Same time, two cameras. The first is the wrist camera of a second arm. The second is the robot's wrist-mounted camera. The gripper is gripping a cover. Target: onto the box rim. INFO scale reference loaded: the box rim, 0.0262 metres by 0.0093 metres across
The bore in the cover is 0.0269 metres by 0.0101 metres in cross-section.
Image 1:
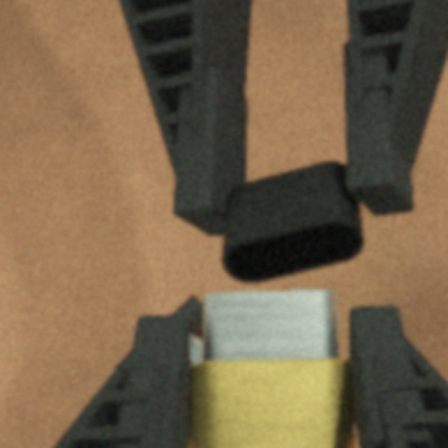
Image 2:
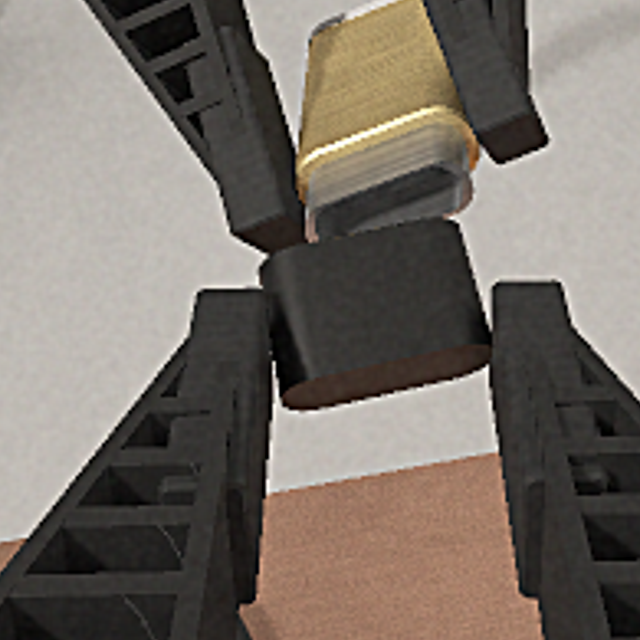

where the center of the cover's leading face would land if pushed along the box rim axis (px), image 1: (293, 295)
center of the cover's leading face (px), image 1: (292, 252)
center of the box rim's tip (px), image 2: (388, 210)

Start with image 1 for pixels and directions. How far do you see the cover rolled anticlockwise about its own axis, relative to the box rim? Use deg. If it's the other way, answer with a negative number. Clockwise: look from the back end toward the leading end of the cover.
-18

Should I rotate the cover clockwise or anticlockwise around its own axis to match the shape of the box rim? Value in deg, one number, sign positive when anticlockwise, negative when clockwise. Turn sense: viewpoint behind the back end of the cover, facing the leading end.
18

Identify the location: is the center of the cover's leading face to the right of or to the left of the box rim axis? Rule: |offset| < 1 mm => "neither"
right
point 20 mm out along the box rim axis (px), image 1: (269, 198)

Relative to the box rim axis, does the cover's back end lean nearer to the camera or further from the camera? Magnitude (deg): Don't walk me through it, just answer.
35° further

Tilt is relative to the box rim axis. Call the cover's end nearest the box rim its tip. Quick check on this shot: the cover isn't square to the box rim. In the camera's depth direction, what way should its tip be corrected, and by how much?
Away from the camera, 35°
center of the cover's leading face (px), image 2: (359, 250)
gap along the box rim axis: 8 mm

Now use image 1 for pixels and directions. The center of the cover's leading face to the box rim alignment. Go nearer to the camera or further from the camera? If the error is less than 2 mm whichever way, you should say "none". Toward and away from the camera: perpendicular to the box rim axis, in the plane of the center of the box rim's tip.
none
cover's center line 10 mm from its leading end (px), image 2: (375, 316)

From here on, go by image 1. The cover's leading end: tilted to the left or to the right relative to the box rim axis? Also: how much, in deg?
1° left
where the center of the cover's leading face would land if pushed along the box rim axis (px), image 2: (360, 219)
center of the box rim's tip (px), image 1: (270, 295)
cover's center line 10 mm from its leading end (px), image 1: (292, 219)
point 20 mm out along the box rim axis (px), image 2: (391, 287)

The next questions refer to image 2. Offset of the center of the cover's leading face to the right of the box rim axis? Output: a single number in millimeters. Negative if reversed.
-4

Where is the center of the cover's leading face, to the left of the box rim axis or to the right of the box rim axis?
left
